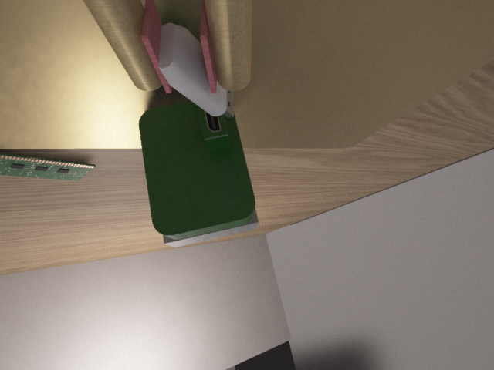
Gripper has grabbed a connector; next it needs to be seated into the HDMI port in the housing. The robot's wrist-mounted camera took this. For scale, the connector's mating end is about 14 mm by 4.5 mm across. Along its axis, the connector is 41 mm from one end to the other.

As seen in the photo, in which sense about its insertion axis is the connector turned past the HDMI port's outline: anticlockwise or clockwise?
clockwise
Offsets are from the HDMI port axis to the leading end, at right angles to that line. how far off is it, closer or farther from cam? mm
closer, 2.5 mm
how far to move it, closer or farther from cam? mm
farther, 2.5 mm
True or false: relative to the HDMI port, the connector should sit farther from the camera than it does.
True
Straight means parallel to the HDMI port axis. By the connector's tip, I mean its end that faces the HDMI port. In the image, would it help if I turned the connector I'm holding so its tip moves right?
No
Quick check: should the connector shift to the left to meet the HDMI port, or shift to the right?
It should shift to the left.
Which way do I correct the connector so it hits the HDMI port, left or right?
left
